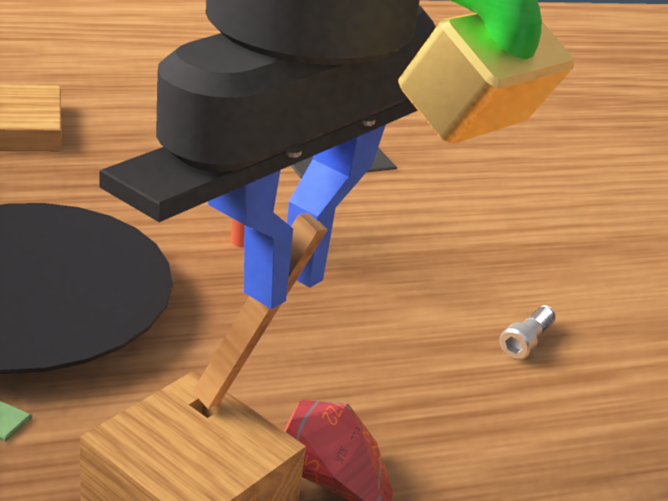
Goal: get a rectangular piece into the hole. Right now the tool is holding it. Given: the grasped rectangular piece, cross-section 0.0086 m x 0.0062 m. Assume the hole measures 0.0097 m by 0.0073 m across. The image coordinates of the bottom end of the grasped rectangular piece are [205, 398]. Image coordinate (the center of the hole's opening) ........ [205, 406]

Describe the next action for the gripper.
Tilt the rectangular piece's back end 21° to the left, pivoting on its bottom. Then guide it straight in.

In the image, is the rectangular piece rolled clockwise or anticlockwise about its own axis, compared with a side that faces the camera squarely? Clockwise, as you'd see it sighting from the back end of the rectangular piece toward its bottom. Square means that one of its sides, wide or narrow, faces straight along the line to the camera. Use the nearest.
clockwise
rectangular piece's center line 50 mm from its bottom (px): [267, 296]
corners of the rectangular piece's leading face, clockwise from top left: [191, 392], [203, 387], [219, 404], [207, 409]
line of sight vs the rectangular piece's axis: 51°
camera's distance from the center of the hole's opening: 37.9 cm
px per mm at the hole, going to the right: 2.8
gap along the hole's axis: 3.9 mm
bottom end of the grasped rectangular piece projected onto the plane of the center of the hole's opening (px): [204, 406]
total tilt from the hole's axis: 21°
